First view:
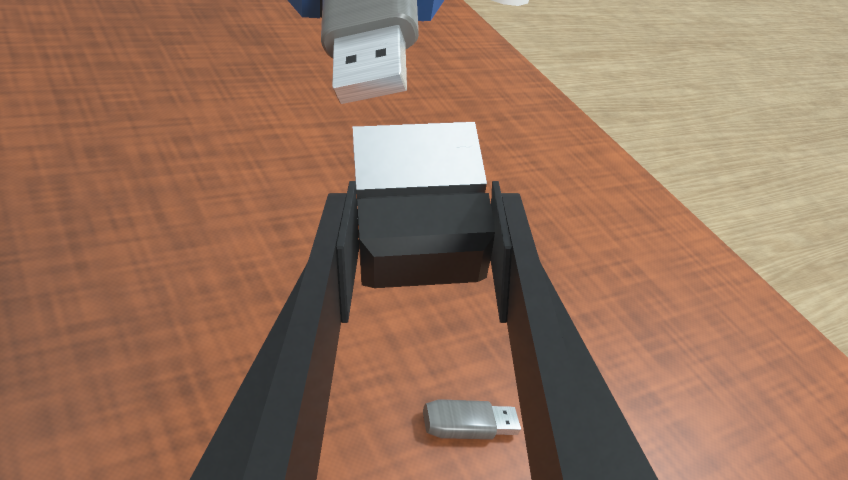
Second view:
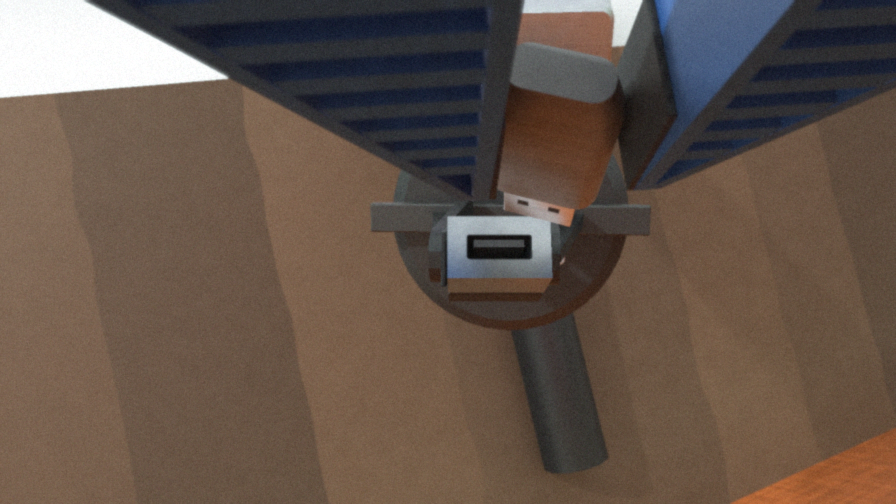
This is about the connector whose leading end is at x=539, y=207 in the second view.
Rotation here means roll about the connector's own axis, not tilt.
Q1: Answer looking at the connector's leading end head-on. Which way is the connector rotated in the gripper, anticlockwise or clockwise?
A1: anticlockwise
